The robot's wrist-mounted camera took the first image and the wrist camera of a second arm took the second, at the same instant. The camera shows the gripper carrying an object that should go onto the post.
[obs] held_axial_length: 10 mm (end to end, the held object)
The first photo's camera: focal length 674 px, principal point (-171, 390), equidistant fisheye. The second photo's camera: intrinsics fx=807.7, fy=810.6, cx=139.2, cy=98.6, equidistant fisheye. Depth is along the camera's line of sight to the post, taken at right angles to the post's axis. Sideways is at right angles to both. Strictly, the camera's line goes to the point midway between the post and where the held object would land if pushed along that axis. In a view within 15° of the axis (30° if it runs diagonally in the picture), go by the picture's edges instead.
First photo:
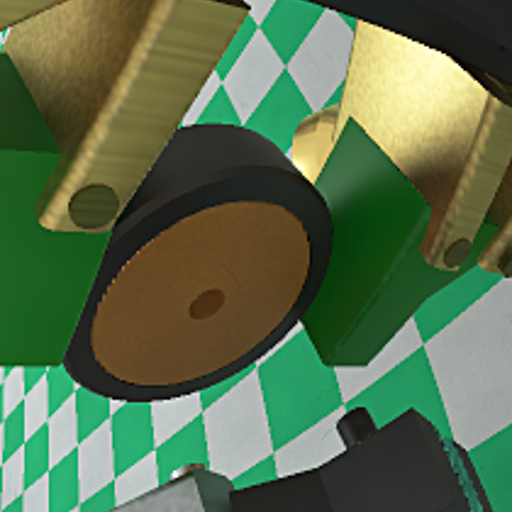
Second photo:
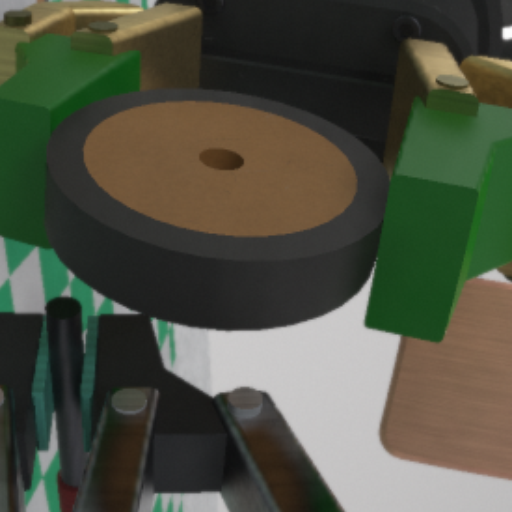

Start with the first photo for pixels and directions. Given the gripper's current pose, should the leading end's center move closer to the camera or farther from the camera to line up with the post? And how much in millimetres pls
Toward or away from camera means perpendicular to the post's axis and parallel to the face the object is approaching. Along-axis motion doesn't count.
farther, 17.5 mm
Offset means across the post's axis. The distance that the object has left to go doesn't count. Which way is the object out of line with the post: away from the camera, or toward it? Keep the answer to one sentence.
It is out of line toward the camera.
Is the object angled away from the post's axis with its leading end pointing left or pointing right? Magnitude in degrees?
right, 1°
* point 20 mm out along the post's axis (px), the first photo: (288, 312)
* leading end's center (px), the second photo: (211, 227)
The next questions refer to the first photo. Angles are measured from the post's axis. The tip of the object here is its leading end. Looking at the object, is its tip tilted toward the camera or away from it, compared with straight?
away
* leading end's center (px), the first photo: (207, 304)
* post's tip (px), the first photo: (351, 419)
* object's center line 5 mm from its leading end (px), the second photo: (216, 192)
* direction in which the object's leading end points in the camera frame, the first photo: [0.10, 0.77, -0.62]
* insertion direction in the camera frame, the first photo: [0.03, 0.75, -0.66]
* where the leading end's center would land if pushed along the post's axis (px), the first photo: (258, 400)
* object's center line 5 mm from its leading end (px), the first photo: (190, 277)
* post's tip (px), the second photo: (63, 307)
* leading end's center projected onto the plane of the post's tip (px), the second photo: (205, 324)
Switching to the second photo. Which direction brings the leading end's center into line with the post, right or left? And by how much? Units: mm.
left, 19.4 mm
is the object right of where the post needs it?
yes
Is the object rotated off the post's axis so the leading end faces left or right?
left
